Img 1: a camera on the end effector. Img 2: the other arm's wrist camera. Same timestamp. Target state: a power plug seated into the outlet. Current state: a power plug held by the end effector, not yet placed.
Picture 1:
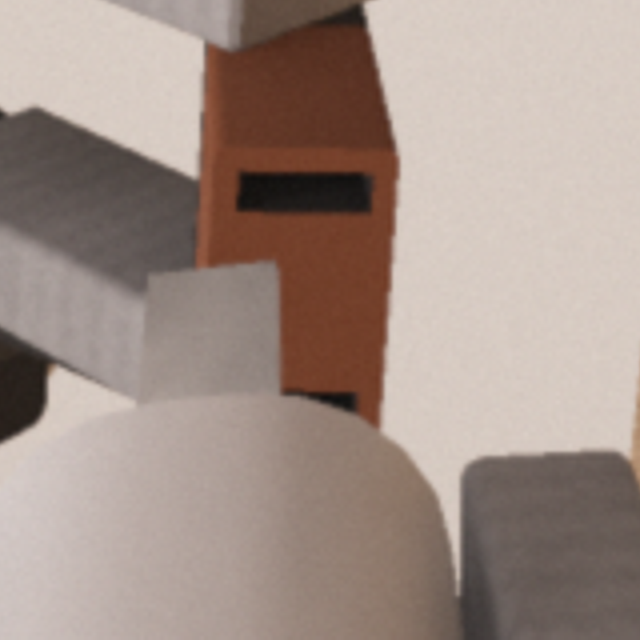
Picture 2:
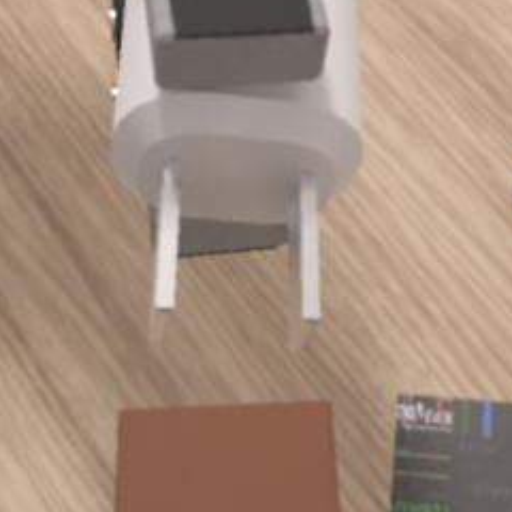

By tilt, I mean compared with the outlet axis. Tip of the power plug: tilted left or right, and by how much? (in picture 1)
Right by 2°
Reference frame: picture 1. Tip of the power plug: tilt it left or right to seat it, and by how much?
Left by 2°
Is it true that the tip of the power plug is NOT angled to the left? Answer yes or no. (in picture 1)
yes
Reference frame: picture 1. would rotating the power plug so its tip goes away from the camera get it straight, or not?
yes
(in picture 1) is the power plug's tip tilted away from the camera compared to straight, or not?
no
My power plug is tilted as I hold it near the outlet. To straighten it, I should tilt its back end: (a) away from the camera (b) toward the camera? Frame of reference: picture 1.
b
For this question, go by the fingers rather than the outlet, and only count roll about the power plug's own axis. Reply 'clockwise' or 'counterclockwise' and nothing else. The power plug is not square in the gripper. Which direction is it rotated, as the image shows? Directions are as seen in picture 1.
counterclockwise
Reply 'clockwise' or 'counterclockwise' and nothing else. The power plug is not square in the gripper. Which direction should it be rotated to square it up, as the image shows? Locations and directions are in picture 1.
clockwise
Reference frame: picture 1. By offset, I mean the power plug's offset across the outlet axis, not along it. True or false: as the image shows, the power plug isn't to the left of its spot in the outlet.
False
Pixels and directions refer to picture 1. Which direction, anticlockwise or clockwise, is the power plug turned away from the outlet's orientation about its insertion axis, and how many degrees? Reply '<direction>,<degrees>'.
anticlockwise,9
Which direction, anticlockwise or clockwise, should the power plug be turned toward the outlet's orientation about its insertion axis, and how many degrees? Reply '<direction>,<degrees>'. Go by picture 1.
clockwise,9
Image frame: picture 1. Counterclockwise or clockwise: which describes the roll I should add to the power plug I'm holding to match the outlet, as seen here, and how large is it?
Clockwise, 9°.
